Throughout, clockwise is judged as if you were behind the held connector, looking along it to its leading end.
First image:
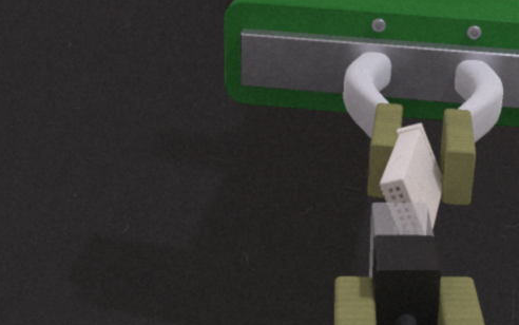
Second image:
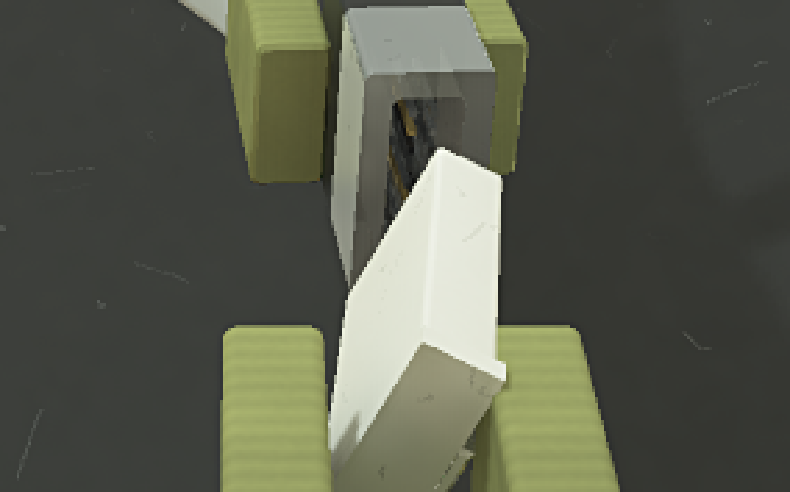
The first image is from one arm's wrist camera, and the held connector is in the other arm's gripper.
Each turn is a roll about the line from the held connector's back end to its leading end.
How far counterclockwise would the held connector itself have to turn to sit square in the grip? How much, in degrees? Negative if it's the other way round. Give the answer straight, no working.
24.5
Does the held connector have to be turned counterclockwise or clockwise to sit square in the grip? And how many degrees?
24.5° counterclockwise
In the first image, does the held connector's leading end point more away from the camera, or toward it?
toward
